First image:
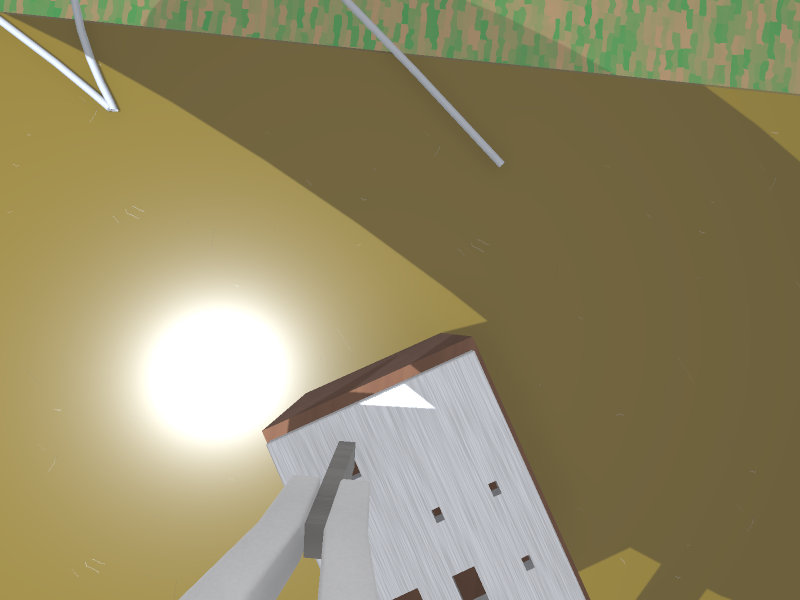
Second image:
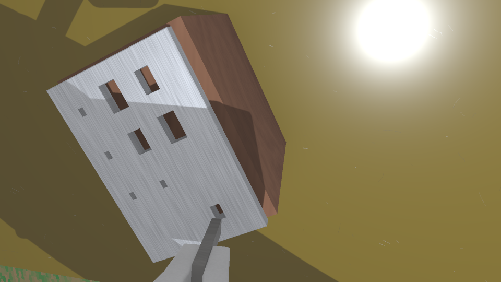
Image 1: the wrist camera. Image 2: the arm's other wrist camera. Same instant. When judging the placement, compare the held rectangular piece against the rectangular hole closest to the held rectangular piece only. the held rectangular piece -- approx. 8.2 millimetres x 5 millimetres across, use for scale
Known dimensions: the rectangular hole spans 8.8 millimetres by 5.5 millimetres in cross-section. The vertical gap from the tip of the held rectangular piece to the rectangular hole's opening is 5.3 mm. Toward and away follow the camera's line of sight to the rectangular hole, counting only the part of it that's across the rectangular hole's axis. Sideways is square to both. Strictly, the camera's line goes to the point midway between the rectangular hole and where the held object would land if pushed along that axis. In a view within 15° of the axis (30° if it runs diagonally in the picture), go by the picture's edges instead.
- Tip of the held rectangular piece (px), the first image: [346, 454]
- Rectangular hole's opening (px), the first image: [348, 467]
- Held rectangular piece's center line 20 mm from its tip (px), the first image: [336, 483]
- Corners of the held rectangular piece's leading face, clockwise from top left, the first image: [339, 440], [355, 442], [354, 467], [337, 466]
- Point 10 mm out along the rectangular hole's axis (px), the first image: [346, 474]
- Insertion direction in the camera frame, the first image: [-0.03, 0.04, 1.00]
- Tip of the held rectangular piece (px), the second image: [216, 226]
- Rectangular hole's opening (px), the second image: [217, 212]
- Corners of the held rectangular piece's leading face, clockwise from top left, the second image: [211, 218], [221, 218], [220, 234], [211, 233]
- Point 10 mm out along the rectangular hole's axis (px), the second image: [213, 222]
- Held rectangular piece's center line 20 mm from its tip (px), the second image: [210, 242]
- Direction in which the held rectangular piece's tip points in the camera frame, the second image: [0.06, -0.15, 0.99]
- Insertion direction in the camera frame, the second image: [0.14, -0.34, 0.93]
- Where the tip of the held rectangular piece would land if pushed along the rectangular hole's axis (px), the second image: [218, 220]
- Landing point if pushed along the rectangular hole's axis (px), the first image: [347, 450]

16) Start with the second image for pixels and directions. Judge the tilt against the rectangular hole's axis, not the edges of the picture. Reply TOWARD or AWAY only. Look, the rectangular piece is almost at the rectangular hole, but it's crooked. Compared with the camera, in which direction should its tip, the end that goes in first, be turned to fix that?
TOWARD

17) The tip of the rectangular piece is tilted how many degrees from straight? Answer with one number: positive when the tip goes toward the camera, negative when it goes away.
-12°

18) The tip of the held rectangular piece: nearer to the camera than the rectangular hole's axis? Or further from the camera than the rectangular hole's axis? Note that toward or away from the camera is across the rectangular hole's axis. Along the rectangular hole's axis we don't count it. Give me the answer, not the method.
Further

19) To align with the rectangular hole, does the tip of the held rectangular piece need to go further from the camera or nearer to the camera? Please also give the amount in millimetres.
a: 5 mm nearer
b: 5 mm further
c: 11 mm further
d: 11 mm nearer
a

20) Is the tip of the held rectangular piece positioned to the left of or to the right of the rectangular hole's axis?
Right

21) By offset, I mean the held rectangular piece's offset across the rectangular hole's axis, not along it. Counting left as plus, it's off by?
-2 mm

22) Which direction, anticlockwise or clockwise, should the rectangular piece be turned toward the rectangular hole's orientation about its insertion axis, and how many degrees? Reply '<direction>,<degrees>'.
anticlockwise,28

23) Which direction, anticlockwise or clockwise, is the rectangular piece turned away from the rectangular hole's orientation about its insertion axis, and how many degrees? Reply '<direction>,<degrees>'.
clockwise,28

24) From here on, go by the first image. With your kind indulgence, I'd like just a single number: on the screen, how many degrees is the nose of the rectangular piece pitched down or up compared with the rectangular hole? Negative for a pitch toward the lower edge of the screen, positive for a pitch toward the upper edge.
+11°

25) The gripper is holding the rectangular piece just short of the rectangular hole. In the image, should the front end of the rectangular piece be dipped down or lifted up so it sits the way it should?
down
